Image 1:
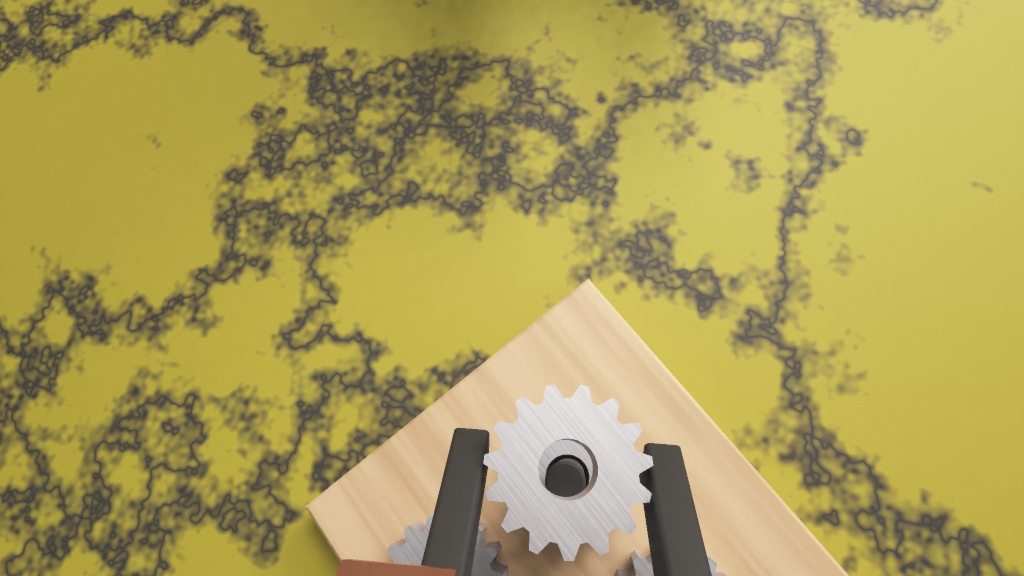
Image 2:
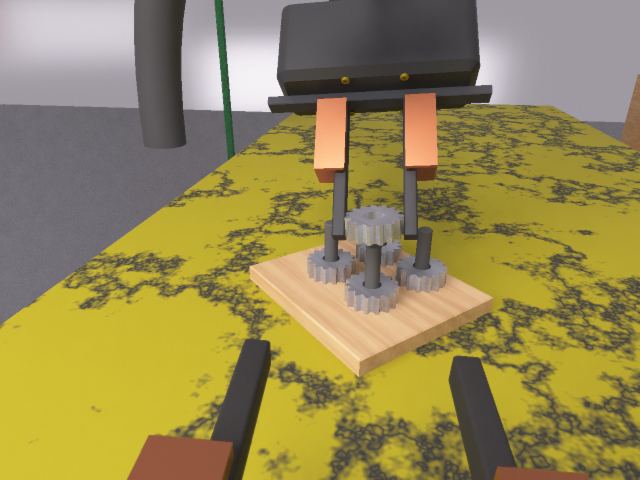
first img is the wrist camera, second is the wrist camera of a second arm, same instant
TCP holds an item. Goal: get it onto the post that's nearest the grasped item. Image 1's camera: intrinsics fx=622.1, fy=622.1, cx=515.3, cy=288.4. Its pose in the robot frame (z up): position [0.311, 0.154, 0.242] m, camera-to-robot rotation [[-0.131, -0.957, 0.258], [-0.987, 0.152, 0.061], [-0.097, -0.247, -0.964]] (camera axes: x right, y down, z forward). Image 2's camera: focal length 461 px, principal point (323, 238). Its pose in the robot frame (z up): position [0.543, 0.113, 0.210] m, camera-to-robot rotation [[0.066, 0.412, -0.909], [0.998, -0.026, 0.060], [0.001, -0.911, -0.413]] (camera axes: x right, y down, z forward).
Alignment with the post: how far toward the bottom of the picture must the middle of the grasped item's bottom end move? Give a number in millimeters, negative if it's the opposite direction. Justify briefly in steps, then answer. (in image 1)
Leading end at (565, 468), post at (565, 482)
Gap along the axis ≈ 8.9 mm
Pushed straight on, it lands at (566, 466)
Its miss has a component of 15.4 px toward the top of the picture
Scale that way ≈ 4.68 px/mm
Offset = 15.4 / 4.68 = 3.3 mm
Answer: 3.3

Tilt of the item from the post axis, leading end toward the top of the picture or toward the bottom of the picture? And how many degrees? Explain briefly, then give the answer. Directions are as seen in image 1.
Leading end at (565, 468)
10 mm back along its center line: (567, 469)
If it were straight, that would be at (564, 469)
The difference has a component of 0.5 px toward the top of the picture
At about 5.36 px/mm, that's 0.5 / 5.36 = 0.1 mm
Its tail end leans asin(0.1 / 10) = 1° that way, so its leading end points toward the bottom of the picture
Answer: 1 degree down

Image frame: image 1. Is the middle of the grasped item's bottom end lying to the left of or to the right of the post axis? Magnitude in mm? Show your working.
Leading end at (565, 468), post at (565, 482)
Gap along the axis ≈ 8.9 mm
Pushed straight on, it lands at (566, 466)
Its miss has a component of 1.0 px right
Scale that way ≈ 4.5 px/mm
Offset = 1.0 / 4.5 = 0.2 mm
Answer: 0.2 mm right

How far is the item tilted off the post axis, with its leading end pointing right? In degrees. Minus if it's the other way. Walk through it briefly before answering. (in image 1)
Leading end at (565, 468)
10 mm back along its center line: (567, 469)
If it were straight, that would be at (564, 469)
The difference has a component of 3.7 px right
At about 5.17 px/mm, that's 3.7 / 5.17 = 0.7 mm
Its tail end leans asin(0.7 / 10) = 4° that way, so its leading end points left
Answer: -4

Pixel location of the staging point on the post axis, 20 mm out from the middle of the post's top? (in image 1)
(563, 487)

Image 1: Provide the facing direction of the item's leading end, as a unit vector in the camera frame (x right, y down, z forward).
[0.03, 0.26, 0.97]

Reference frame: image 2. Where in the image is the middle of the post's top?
(373, 245)

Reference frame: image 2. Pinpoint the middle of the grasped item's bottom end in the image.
(374, 233)

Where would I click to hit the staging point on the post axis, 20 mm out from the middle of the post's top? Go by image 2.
(375, 212)

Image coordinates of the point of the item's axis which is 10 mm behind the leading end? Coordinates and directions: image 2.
(373, 217)

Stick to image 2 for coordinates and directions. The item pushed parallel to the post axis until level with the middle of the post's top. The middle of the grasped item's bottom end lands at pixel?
(373, 247)

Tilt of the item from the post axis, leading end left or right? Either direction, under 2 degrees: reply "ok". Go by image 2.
right

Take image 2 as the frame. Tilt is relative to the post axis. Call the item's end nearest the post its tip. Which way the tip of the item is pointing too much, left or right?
It points too much to the right.
